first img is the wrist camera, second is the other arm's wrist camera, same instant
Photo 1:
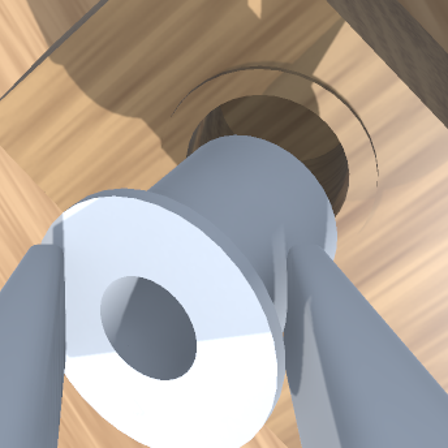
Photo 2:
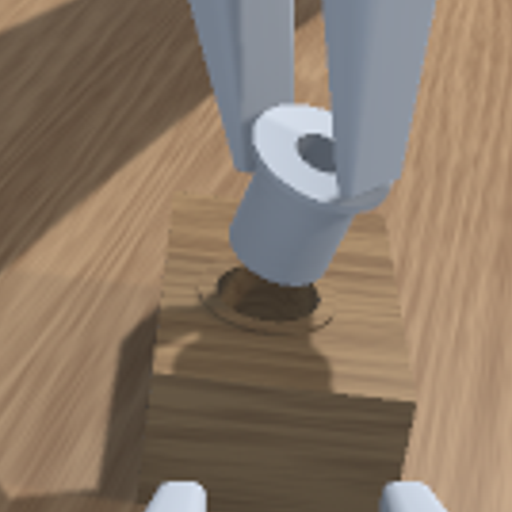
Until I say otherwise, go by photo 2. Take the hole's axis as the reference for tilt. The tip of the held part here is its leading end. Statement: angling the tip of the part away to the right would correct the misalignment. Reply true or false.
true
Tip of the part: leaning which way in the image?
Left
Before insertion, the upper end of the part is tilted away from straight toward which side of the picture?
Right
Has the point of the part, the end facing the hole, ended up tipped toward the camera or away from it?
Away from it
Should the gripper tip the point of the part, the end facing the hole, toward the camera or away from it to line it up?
Toward the camera
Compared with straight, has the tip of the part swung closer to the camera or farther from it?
farther
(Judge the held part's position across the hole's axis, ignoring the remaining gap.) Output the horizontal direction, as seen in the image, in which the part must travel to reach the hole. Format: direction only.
left
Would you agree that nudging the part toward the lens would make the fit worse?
No
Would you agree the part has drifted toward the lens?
No
